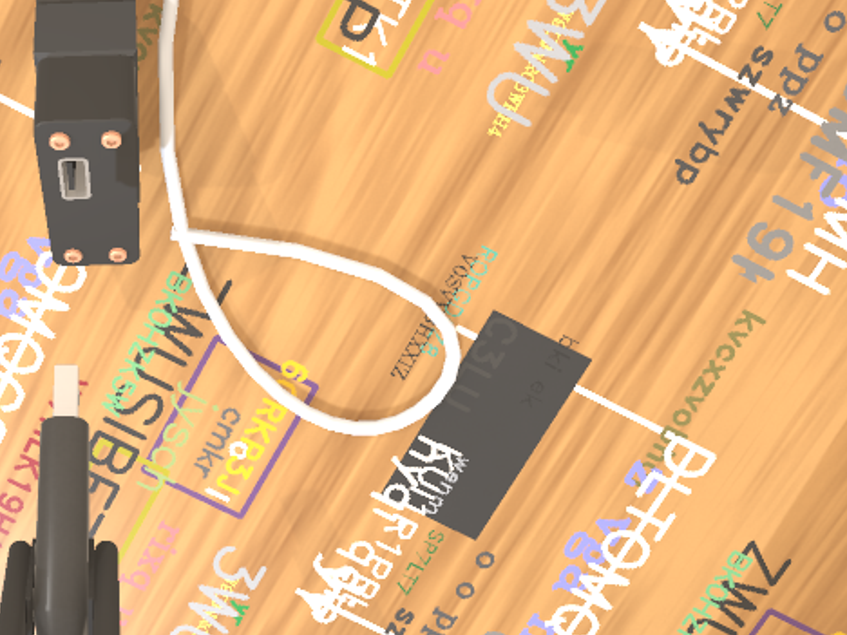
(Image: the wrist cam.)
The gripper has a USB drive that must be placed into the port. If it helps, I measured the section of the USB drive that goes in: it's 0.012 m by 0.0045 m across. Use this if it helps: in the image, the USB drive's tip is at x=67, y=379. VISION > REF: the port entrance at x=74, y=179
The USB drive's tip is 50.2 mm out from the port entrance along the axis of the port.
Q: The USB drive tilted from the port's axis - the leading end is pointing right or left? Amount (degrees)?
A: 0.0°
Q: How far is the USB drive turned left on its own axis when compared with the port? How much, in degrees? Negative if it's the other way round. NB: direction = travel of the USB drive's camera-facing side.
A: -2.6
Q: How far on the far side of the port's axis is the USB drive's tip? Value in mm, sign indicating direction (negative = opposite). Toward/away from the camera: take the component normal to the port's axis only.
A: +0.3
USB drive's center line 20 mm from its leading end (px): x=64, y=477
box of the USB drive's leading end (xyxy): [54, 364, 79, 393]
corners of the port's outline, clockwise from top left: x=61, y=161, x=84, y=160, x=87, y=196, x=65, y=197
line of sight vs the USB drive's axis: 62.0°
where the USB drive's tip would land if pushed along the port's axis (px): x=71, y=180
